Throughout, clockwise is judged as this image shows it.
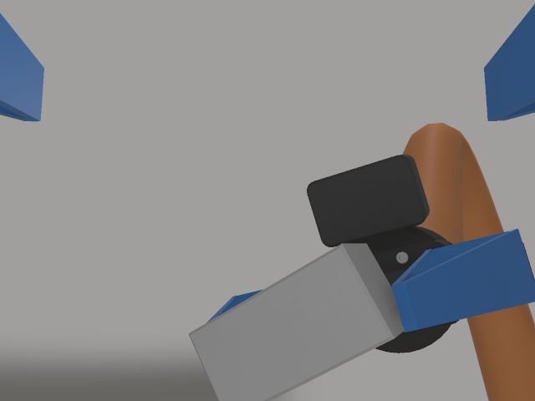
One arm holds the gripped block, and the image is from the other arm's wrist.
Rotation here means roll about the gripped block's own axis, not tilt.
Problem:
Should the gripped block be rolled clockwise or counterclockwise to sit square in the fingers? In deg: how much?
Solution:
Clockwise, 15°
